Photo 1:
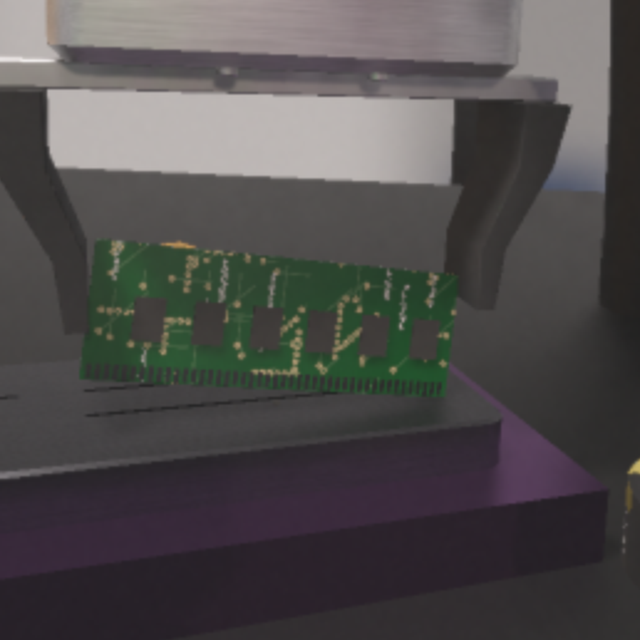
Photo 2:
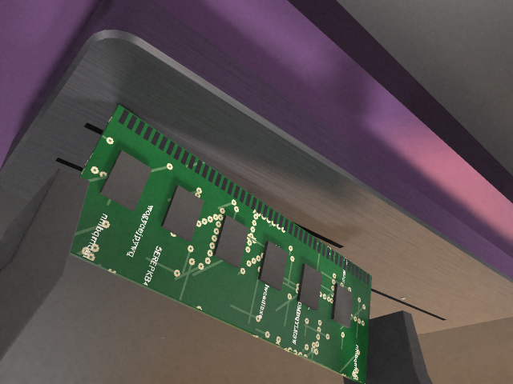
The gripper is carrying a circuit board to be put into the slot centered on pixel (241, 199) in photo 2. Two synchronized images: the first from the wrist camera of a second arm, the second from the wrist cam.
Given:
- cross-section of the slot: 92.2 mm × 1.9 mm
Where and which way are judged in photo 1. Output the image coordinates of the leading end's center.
(274, 388)

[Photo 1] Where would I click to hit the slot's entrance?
(273, 398)

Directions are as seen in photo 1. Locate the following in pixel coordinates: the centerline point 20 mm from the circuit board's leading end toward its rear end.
(283, 308)

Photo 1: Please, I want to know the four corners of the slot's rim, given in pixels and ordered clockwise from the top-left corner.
(93, 413), (428, 382), (431, 385), (93, 416)

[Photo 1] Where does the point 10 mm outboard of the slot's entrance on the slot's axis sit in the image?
(273, 361)

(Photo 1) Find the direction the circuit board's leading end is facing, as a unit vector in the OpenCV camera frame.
[-0.12, 0.99, 0.00]

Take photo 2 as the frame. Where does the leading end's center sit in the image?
(269, 208)

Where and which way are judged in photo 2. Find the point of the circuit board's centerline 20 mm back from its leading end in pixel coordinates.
(254, 278)

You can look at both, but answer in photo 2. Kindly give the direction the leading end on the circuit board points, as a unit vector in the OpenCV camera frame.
[0.20, -0.82, 0.53]

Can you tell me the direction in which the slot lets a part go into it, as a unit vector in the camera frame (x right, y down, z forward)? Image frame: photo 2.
[0.02, -0.84, 0.54]

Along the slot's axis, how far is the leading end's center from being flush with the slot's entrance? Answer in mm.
6 mm

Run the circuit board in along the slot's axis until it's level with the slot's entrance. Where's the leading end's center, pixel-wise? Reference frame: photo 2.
(269, 188)

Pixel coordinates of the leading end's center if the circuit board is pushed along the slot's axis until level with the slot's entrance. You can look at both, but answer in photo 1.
(273, 412)

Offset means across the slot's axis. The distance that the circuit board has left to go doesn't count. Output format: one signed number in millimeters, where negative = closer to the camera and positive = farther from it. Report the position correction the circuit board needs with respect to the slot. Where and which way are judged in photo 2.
6

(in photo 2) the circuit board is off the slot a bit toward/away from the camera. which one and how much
toward, 6 mm

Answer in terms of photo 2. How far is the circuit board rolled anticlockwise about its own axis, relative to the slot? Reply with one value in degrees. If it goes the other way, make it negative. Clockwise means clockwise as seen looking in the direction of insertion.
-1

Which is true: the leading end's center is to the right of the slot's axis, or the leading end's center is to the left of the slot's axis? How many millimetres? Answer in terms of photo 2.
Right, 8 mm

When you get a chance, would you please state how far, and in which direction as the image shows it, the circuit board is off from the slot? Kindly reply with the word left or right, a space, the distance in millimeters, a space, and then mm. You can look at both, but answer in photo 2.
right 8 mm

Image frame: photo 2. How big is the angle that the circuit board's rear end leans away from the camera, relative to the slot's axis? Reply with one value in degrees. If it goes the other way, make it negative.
0

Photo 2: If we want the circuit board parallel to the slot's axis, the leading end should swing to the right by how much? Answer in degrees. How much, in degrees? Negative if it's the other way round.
-11

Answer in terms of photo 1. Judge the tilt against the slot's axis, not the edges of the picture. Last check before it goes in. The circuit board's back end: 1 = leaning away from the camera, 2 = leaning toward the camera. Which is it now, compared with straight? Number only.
1

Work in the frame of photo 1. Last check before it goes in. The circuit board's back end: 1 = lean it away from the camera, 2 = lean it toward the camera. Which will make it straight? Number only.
2
